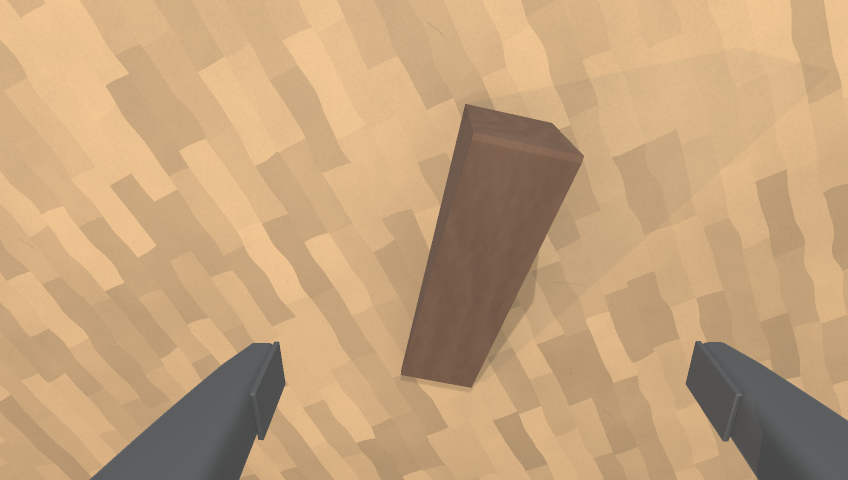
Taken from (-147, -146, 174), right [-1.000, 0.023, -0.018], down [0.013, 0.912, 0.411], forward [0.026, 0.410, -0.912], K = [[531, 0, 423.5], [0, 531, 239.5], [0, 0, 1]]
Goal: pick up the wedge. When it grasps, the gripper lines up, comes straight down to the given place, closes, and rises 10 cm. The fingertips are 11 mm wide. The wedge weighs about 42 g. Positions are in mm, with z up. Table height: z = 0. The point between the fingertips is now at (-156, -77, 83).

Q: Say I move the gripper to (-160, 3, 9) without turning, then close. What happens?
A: The fingers miss it, and close on air.

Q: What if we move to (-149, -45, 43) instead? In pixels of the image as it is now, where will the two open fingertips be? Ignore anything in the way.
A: (307, 365) and (587, 365)

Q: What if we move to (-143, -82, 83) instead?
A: (218, 343) and (630, 342)
